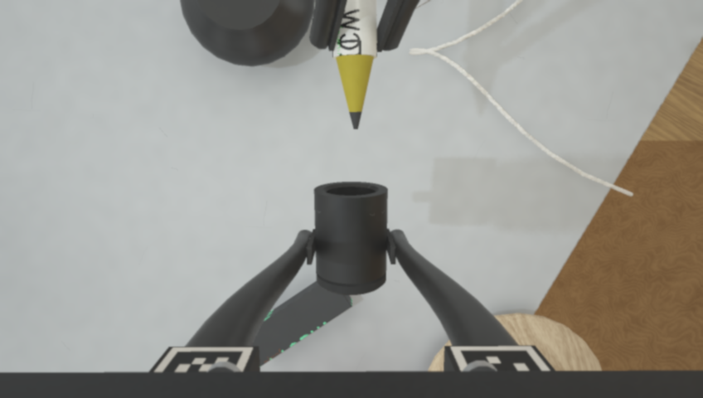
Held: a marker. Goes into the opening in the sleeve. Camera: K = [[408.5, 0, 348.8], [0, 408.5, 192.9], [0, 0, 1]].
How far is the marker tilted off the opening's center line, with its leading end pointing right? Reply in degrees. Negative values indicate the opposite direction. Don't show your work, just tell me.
1

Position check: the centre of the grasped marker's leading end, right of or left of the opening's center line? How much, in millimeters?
1.9 mm right

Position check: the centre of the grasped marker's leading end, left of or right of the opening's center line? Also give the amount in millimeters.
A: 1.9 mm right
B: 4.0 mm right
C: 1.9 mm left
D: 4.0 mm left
A

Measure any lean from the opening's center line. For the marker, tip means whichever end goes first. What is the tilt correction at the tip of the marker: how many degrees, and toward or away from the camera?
3° away from the camera

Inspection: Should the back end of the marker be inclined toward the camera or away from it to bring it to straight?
The back end should be inclined 3° toward the camera.

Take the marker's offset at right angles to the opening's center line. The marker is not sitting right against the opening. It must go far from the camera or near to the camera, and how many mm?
Far from the camera, by 6.3 mm.
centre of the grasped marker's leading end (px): [355, 129]
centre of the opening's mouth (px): [350, 188]
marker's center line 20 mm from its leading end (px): [354, 71]
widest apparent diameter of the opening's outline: 50 px
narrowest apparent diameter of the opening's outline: 11 px
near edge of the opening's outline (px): [350, 194]
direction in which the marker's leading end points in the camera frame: [0.02, 0.99, 0.17]
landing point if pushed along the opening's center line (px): [355, 192]
